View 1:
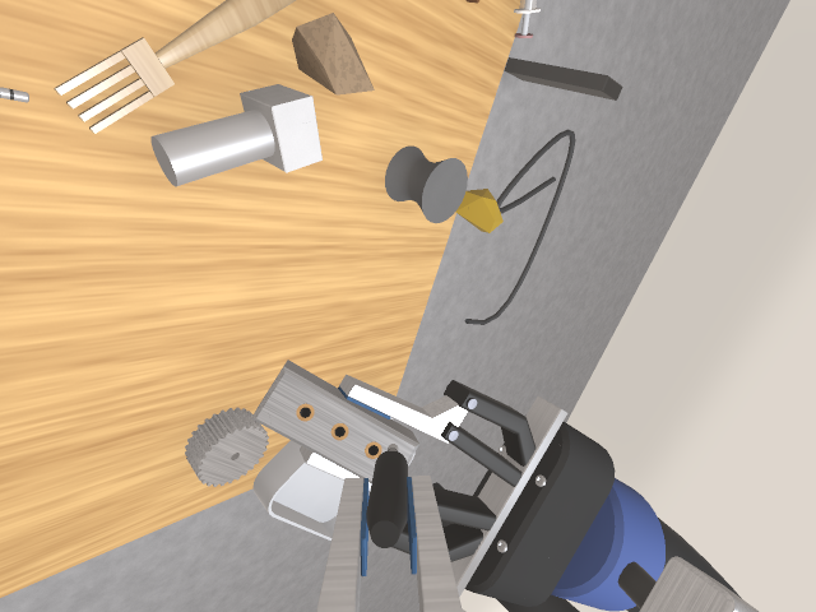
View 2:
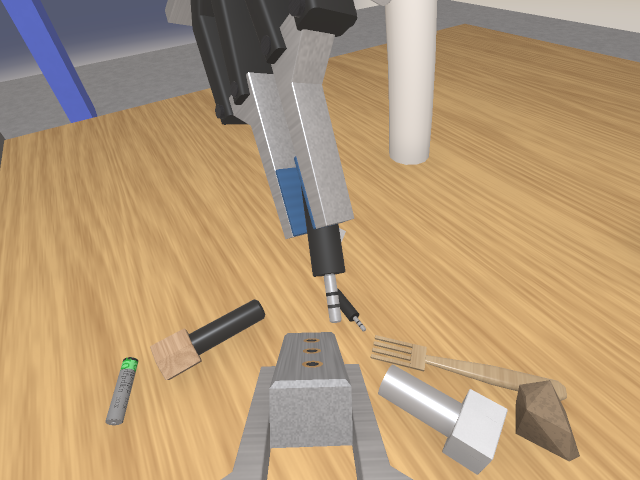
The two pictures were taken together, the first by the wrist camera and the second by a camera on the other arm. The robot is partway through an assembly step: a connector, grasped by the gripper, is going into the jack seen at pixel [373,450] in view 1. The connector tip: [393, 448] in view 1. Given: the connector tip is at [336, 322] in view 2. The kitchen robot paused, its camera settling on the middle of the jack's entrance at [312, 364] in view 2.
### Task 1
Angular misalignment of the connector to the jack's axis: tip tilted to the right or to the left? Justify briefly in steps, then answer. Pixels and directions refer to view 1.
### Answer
Tip at [393, 448]
30 mm back along its center line: [388, 492]
If it were straight, that would be at [409, 489]
The difference has a component of 20.5 px to the left
At about 3.87 px/mm, that's 20.5 / 3.87 = 5.3 mm
Its back end leans asin(5.3 / 30) = 10° that way, so its tip points to the right
Answer: right
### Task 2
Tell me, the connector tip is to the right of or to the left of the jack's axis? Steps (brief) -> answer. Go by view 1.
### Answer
Tip at [393, 448], jack at [373, 450]
Gap along the axis ≈ 12.2 mm
Pushed straight in, it lands at [388, 435]
Its miss has a component of 18.7 px to the right
Scale that way ≈ 2.86 px/mm
Offset = 18.7 / 2.86 = 6.5 mm
Answer: right
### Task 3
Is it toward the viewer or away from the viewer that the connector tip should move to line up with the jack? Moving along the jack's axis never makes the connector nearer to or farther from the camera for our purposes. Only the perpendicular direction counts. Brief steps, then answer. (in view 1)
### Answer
View 1: tip at [393, 448], jack at [373, 450]
View 2: tip at [336, 322], jack at [312, 364]
Let g be the gap along the axis, d the offset away from view 1's camera, and s the offset to the right in view 1
s ≈ 6.5 mm
In view 1 it looks 1.3 mm out along the axis: 0.36 g + 0.93 d - 0.05 s = 1.3
In view 2 it looks 11.1 mm out along the axis: 0.95 g - 0.23 d - 0.19 s = 11.1
Solving: g = 12.3 mm, d = -3.0 mm
Answer: away
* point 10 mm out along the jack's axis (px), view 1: [376, 461]
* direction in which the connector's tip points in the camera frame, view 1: [0.00, -0.07, 1.00]
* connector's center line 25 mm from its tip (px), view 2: [324, 237]
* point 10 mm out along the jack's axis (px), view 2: [311, 329]
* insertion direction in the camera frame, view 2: [0.02, 1.00, -0.04]
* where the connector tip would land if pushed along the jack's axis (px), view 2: [336, 365]
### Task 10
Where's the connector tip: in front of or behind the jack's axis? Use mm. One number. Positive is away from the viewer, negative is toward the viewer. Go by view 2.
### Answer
-1.6
